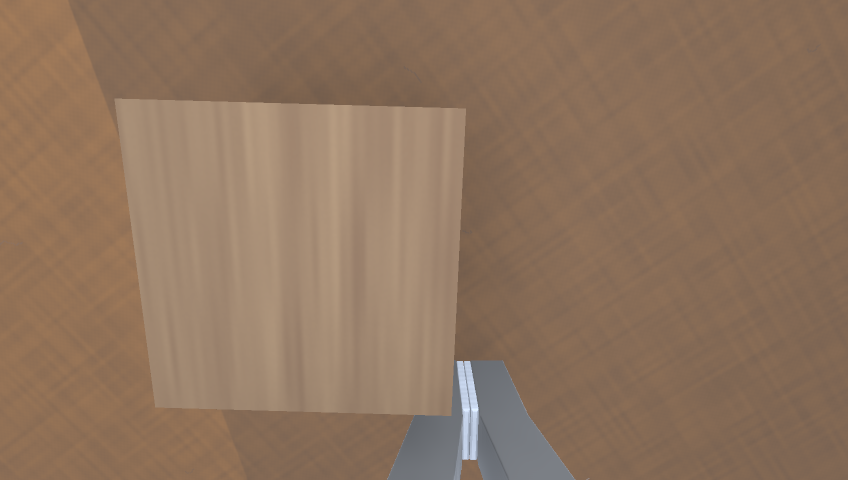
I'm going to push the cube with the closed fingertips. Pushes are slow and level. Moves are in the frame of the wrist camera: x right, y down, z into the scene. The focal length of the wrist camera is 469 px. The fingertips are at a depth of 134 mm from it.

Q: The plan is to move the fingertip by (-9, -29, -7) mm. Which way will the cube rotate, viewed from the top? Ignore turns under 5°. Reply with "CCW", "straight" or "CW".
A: CCW
